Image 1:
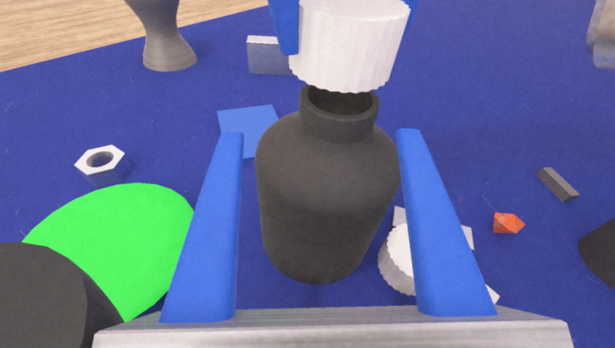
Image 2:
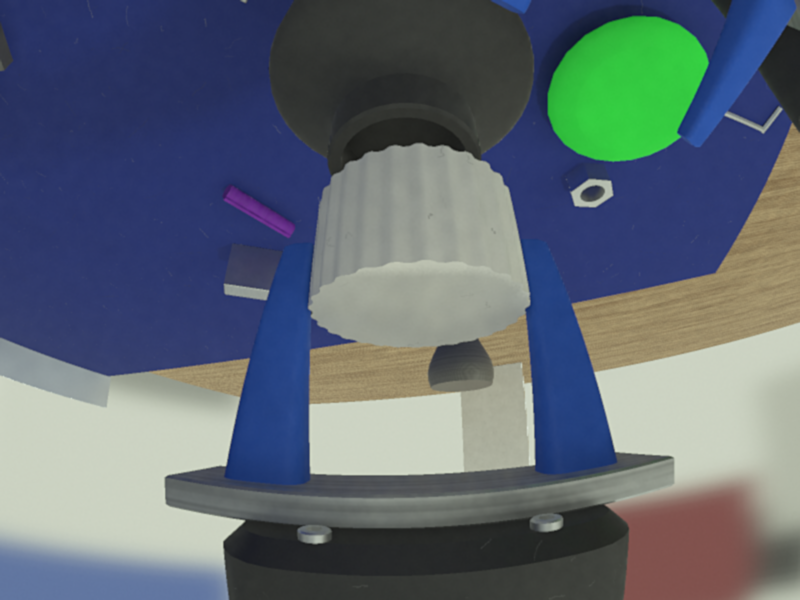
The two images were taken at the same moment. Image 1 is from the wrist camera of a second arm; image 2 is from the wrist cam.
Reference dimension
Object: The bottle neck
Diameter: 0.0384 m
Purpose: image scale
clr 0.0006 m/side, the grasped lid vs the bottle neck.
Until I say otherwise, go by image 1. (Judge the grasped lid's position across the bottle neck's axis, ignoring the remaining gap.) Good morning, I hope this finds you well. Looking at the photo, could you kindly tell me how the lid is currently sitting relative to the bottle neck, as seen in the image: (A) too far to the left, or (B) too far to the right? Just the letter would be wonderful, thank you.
A
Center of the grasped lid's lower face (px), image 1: (339, 66)
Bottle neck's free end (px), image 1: (340, 95)
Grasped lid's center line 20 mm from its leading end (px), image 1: (347, 15)
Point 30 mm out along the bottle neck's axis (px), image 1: (352, 27)
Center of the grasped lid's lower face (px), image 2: (415, 214)
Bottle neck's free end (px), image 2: (404, 166)
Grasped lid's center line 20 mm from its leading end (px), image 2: (419, 292)
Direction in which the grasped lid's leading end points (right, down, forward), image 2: [-0.01, -0.91, 0.41]
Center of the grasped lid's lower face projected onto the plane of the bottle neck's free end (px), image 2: (413, 170)
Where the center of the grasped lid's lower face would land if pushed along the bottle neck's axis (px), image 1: (334, 95)
